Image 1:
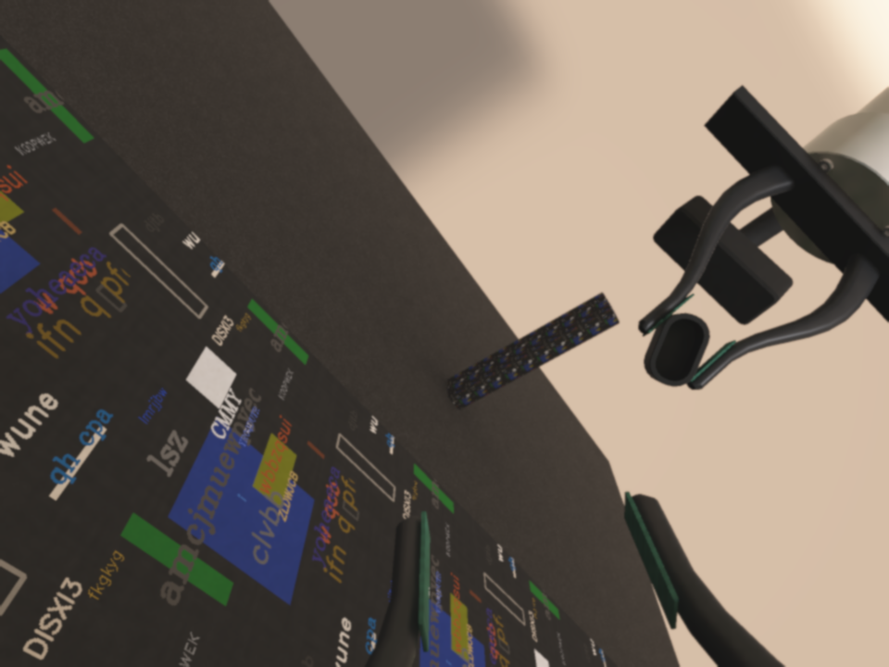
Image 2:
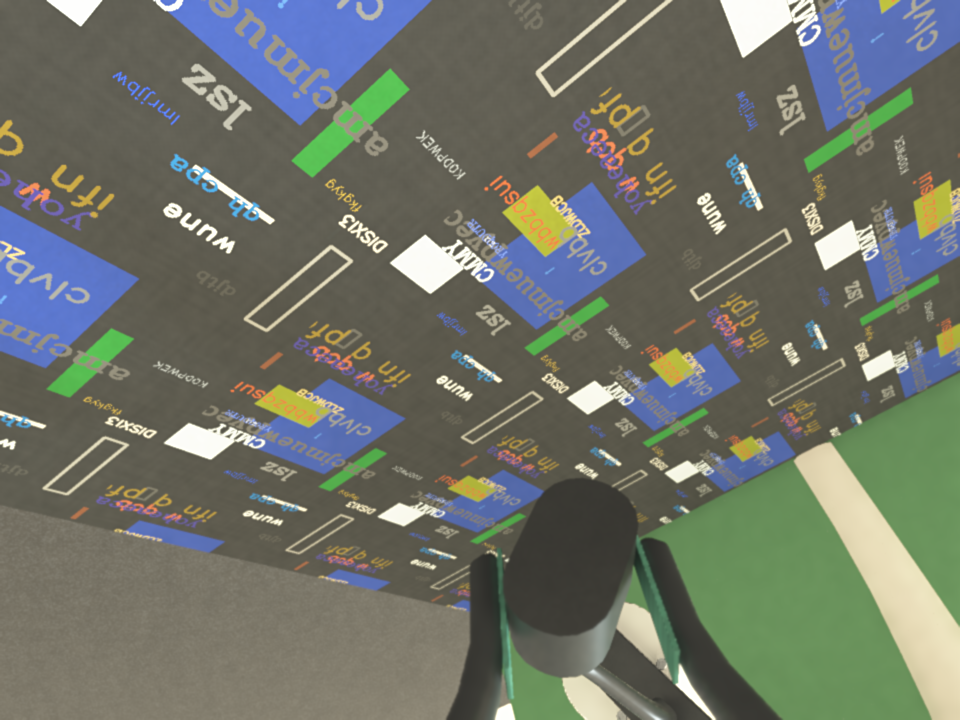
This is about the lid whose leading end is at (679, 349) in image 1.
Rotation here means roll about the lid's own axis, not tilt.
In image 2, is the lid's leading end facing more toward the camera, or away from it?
Away
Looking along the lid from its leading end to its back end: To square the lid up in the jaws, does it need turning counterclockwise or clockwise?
Clockwise
